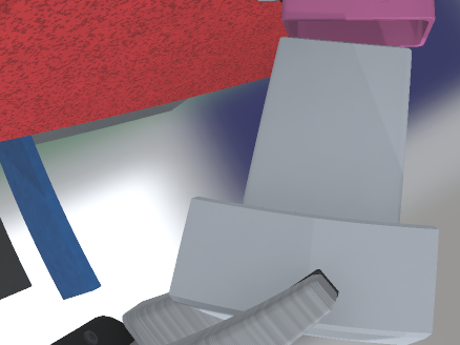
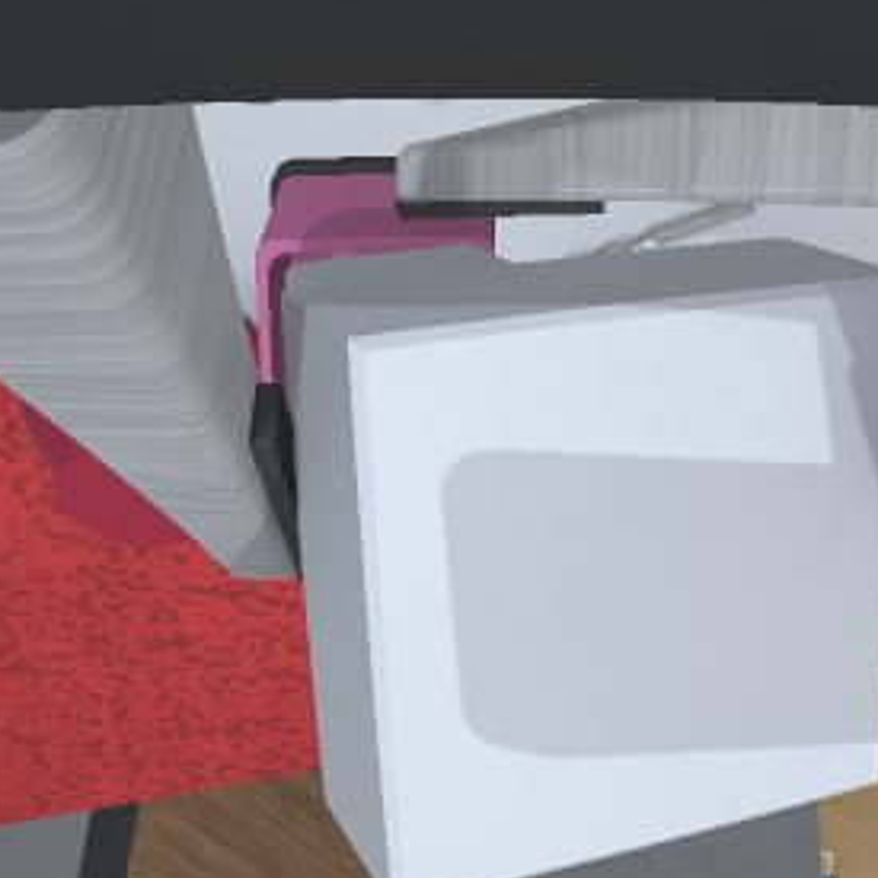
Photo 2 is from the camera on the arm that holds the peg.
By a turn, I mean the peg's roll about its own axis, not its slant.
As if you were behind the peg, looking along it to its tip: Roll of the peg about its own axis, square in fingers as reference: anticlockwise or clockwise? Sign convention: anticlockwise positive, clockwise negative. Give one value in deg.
2
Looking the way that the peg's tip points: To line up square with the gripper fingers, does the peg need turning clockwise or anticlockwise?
Clockwise
